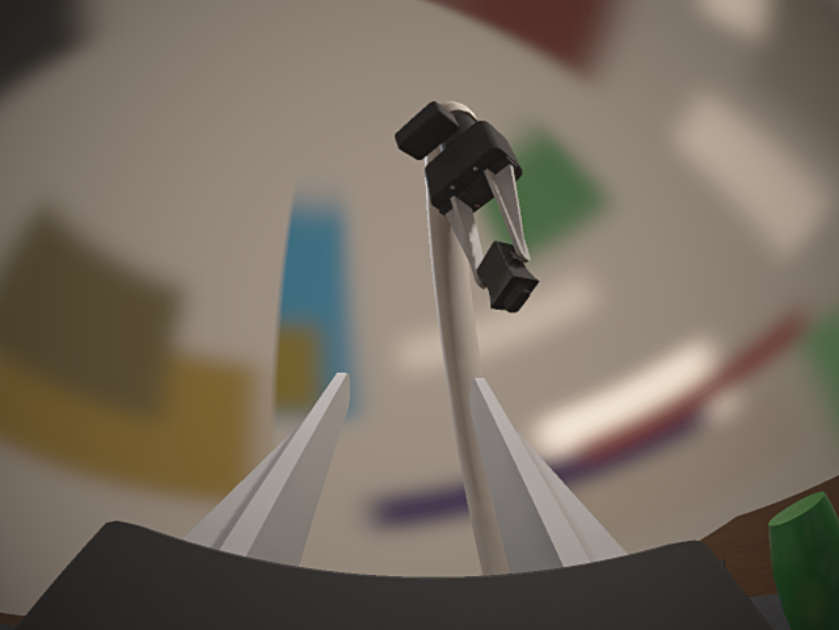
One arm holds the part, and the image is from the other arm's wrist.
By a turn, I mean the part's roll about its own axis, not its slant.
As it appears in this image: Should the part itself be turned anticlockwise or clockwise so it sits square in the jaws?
Clockwise
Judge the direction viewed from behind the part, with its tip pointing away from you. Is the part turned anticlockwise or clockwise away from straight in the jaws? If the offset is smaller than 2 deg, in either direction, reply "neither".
Clockwise
